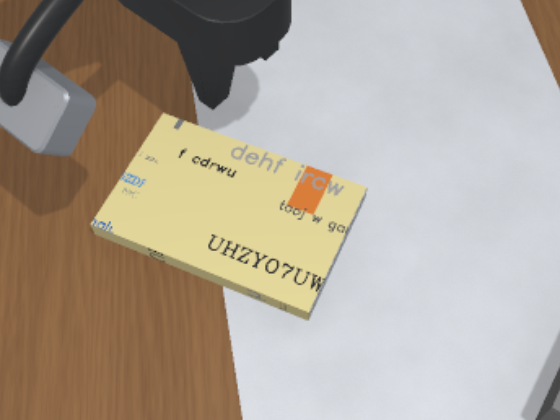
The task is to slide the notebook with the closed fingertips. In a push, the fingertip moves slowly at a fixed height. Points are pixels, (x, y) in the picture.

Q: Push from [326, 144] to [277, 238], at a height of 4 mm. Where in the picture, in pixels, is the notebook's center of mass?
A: [231, 210]

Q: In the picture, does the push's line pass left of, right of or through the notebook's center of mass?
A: Right of it

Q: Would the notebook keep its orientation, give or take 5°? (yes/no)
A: no
